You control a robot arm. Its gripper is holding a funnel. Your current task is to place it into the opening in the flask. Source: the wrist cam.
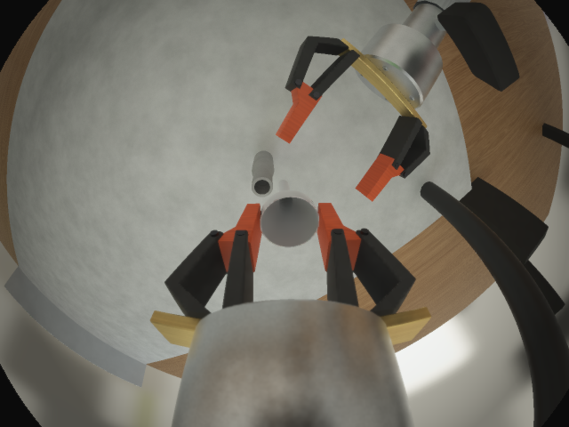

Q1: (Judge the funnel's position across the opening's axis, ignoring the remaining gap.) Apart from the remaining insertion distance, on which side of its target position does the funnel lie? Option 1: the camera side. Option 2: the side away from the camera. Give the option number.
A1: 1
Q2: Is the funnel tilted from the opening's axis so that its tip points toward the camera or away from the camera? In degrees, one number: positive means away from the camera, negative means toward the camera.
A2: 2
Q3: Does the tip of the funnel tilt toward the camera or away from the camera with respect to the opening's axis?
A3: away
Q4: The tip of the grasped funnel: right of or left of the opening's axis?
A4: right
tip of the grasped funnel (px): (283,184)
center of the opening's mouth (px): (262,187)
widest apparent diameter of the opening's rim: 16 px
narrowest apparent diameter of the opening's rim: 15 px
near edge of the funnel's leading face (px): (282,179)
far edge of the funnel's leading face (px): (283,189)
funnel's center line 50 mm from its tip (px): (287,206)
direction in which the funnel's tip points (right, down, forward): [-0.10, -0.49, 0.87]
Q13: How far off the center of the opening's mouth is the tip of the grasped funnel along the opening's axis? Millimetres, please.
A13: Can't tell exactly at this size: about 19 to 43 mm. A closer look would settle it.
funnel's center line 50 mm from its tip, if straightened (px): (288,208)
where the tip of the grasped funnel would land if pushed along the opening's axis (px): (281,175)
